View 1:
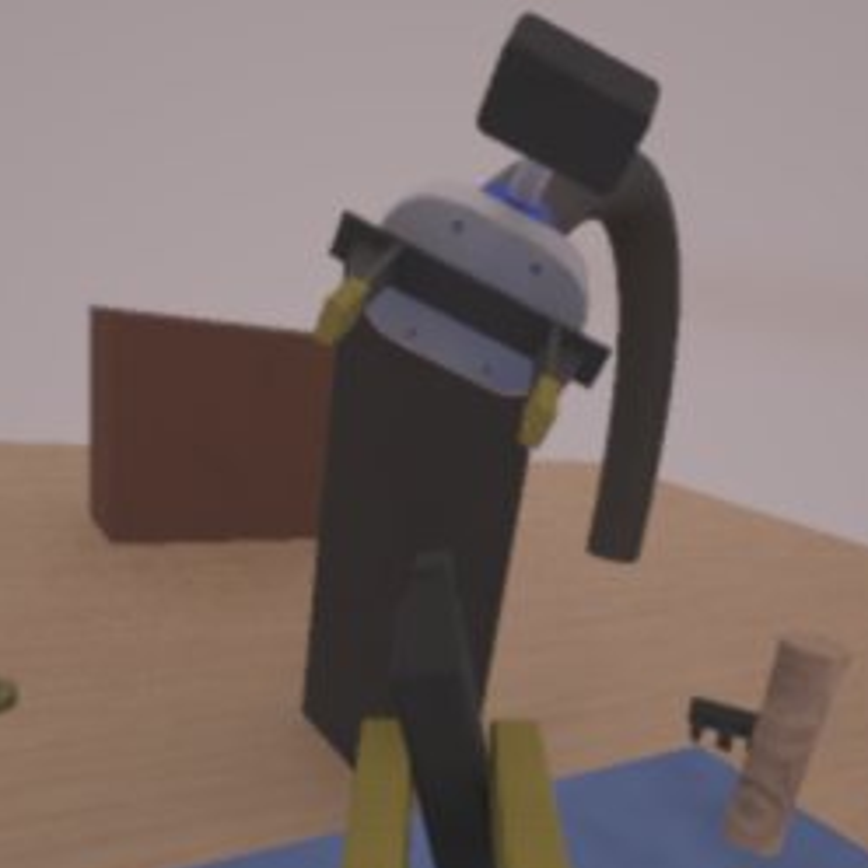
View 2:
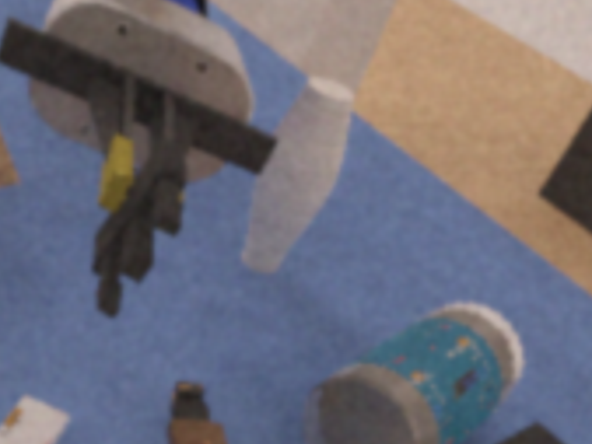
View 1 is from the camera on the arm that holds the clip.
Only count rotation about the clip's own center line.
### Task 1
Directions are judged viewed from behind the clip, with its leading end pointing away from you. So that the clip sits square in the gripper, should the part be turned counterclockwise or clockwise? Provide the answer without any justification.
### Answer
Clockwise
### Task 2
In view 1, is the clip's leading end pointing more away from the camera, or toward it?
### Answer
Away
